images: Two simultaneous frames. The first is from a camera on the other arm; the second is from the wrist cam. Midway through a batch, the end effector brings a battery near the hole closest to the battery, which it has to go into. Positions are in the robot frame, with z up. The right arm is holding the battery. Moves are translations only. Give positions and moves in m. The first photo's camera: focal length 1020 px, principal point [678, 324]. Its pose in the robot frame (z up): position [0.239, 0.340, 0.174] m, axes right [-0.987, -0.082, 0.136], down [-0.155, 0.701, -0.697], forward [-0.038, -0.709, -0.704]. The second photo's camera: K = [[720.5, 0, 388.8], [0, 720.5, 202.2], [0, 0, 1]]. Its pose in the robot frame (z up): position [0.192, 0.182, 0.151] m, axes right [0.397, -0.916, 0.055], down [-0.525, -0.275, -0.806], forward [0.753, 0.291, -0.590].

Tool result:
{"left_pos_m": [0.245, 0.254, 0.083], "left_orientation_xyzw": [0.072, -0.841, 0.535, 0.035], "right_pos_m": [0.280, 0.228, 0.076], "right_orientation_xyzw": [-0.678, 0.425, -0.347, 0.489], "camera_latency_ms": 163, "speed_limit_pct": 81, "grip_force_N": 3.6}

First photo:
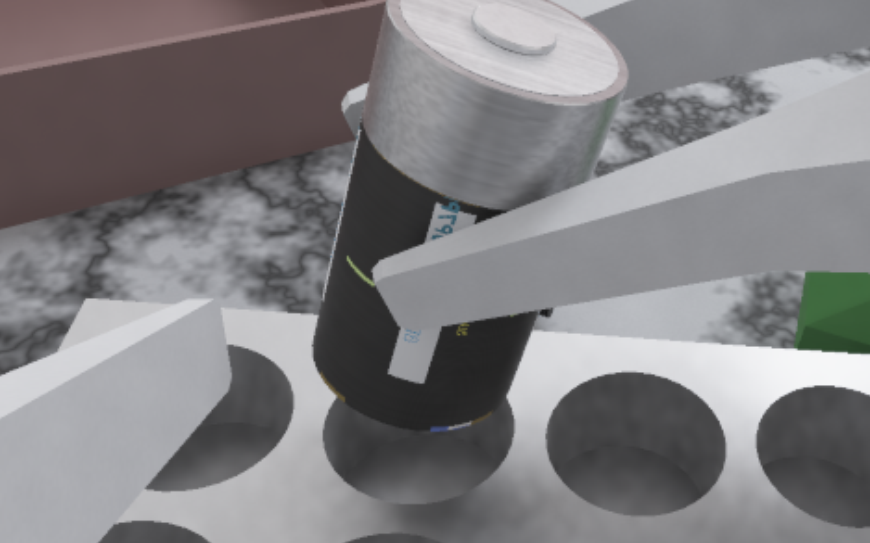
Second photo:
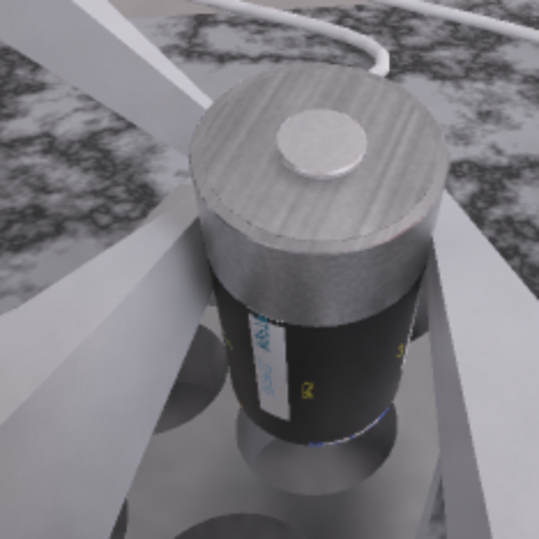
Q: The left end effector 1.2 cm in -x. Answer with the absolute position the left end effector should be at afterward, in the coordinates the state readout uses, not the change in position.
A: [0.233, 0.254, 0.083]
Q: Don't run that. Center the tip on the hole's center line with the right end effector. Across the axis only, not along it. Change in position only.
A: [0.000, 0.000, 0.000]
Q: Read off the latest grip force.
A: 3.6 N
